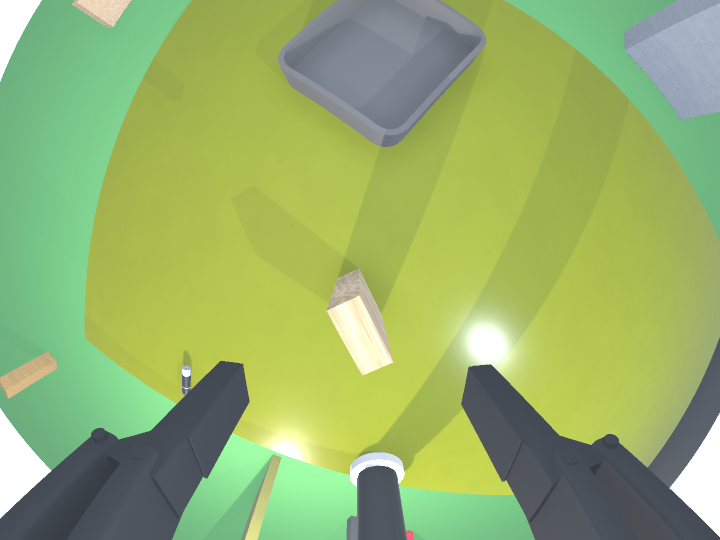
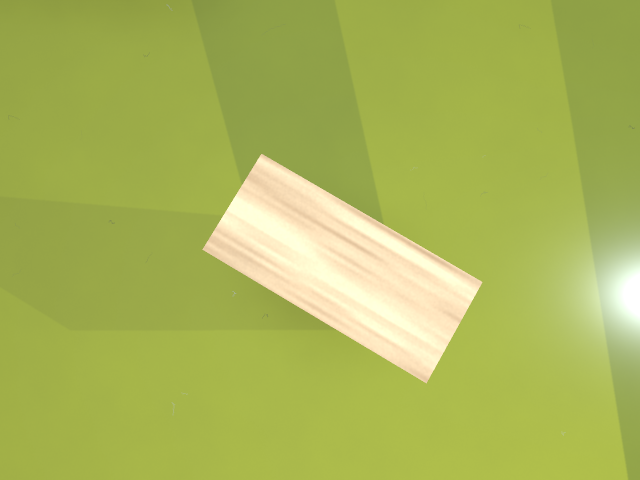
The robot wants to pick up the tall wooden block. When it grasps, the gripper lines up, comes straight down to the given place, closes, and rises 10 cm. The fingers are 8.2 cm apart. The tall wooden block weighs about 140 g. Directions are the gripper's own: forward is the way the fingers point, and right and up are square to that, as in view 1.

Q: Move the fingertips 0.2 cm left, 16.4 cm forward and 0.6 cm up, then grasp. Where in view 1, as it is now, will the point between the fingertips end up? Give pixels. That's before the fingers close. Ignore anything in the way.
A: [354, 280]

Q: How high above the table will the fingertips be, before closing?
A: 8.4 cm

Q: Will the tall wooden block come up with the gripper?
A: No.

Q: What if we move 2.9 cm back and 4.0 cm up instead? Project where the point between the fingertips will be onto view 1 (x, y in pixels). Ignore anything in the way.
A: [355, 309]

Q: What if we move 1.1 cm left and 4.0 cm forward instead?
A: [334, 344]

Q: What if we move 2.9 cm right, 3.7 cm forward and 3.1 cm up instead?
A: [421, 284]

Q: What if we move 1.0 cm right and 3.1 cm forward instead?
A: [378, 352]
